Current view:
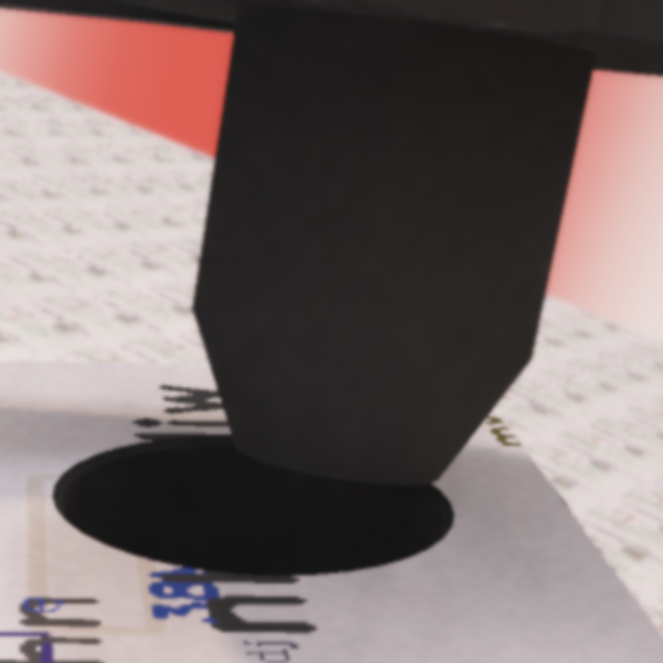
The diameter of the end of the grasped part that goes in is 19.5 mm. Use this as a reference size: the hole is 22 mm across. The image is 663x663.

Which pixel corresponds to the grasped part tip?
(336, 460)
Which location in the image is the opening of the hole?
(251, 499)
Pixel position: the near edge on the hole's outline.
(241, 570)
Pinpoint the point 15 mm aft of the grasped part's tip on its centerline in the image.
(384, 196)
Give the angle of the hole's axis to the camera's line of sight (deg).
70°
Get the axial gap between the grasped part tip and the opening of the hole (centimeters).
0.16 cm
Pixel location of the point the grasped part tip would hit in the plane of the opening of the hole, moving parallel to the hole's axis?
(334, 486)
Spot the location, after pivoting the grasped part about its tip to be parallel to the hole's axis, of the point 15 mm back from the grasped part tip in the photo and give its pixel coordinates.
(361, 199)
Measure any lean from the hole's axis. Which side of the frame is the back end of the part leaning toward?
Right
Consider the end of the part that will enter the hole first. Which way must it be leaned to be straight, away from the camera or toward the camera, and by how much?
Away from the camera, 9°
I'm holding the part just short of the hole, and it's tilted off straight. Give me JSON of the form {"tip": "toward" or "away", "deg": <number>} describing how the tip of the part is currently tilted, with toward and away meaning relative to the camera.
{"tip": "toward", "deg": 9}
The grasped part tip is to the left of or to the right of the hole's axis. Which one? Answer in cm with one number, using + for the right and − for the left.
0.47
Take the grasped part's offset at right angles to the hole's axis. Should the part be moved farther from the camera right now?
No
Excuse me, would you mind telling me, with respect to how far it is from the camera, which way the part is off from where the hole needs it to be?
Too far from the camera
